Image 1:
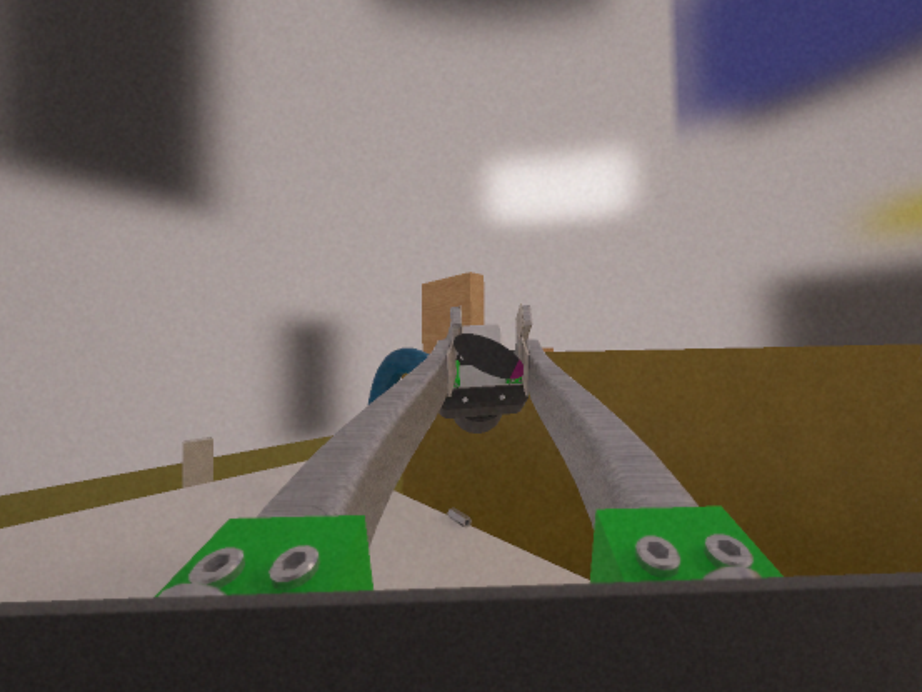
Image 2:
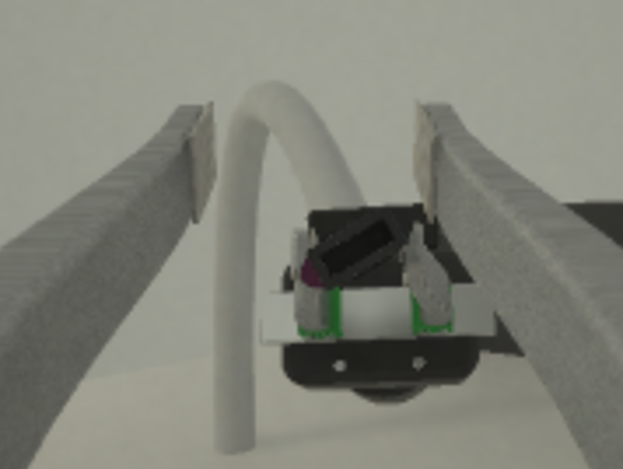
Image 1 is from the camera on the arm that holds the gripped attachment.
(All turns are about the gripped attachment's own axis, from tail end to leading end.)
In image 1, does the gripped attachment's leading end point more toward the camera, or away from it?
away
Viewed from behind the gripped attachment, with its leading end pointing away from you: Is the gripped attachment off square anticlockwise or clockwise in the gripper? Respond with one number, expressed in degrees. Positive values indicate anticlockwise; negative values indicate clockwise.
-27
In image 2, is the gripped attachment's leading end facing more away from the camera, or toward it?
toward
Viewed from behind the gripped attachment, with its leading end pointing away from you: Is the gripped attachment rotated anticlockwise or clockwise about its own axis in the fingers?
clockwise
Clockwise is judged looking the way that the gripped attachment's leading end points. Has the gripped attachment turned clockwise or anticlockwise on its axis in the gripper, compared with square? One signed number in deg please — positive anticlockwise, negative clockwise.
-27
